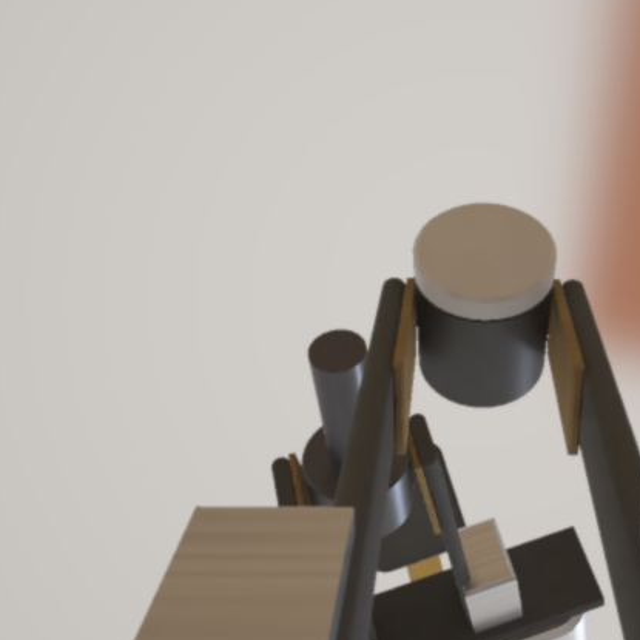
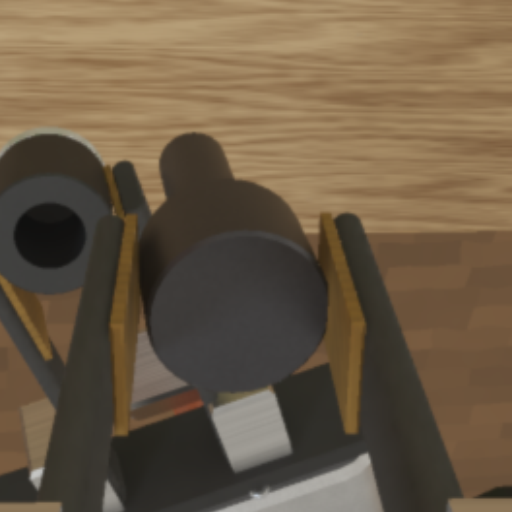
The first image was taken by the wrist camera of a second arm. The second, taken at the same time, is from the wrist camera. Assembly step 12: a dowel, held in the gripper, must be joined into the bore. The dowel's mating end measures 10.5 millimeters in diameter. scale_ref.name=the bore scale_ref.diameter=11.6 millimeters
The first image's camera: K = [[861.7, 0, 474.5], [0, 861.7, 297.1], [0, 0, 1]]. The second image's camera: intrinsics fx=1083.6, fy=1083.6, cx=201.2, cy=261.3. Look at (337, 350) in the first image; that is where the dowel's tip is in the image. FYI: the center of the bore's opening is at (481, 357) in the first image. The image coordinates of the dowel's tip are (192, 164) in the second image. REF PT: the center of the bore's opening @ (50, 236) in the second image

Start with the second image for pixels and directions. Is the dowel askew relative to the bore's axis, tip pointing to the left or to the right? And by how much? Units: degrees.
Right, 1 degree

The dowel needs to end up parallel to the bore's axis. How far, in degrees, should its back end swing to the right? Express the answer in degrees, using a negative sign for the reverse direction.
+1

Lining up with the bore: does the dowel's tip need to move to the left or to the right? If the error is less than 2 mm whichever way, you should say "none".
Left

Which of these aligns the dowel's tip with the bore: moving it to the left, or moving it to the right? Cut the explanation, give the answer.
Left

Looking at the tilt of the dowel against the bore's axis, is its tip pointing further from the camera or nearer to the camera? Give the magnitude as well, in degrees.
Nearer, 3 degrees

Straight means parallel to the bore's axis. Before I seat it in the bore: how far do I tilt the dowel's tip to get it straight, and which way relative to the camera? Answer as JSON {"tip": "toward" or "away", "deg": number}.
{"tip": "away", "deg": 3}

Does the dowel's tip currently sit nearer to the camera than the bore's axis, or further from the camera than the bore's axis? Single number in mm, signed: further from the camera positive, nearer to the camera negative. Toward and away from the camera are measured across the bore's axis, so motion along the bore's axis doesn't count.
-10

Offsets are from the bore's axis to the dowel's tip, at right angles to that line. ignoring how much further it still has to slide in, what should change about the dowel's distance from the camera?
make it farther
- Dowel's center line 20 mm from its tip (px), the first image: (349, 420)
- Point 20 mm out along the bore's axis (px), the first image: (479, 425)
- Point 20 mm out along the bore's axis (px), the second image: (50, 289)
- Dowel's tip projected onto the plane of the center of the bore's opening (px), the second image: (188, 153)
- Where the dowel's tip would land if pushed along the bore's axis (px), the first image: (334, 331)
